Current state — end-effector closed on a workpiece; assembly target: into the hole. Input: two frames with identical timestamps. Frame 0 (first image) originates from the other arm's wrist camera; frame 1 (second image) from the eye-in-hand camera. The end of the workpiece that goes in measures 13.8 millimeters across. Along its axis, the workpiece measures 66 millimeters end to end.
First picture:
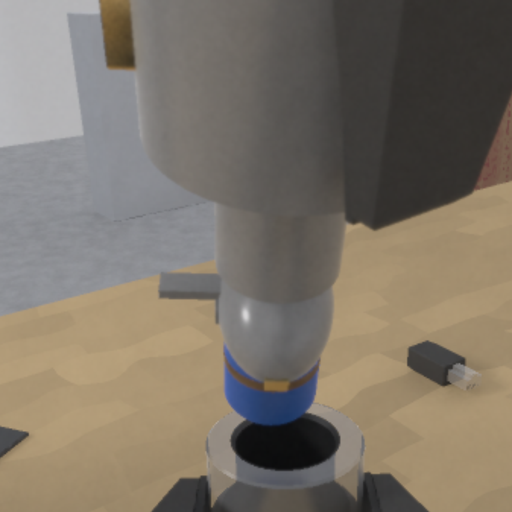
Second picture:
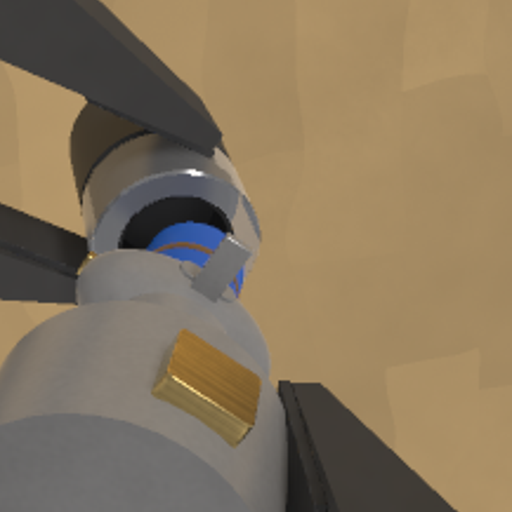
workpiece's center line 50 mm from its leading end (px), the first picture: (289, 79)
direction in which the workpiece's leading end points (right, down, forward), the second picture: [0.19, -0.33, 0.92]
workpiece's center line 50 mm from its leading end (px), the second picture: (125, 471)
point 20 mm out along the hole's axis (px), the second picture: (202, 326)
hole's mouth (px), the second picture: (176, 247)

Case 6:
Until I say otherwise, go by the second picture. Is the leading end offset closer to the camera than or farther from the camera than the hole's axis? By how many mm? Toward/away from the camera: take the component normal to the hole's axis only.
closer, 1.8 mm

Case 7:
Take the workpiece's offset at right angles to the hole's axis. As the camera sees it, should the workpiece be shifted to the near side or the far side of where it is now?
the far side
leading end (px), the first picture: (270, 390)
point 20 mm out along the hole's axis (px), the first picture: (284, 322)
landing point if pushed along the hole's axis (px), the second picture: (182, 234)
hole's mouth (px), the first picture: (285, 438)
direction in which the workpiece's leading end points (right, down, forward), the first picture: [-0.07, 0.70, 0.71]

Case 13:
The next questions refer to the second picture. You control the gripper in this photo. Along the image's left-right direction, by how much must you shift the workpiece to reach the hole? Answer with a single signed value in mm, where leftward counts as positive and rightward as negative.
+1.5 mm

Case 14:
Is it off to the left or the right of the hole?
right

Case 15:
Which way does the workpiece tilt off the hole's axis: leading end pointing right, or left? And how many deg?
right, 15 deg

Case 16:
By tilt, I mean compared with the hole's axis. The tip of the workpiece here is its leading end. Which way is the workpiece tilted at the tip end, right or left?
Right
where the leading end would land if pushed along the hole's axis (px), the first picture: (270, 440)
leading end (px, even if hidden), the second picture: (194, 267)

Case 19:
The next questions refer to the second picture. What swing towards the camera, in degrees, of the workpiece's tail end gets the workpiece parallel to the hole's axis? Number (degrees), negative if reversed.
-13

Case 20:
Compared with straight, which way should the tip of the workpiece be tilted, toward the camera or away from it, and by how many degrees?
Toward the camera, 13°

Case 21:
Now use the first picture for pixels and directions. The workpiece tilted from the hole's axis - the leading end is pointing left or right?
left

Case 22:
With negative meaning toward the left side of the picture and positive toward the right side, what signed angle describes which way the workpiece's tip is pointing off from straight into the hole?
-3°
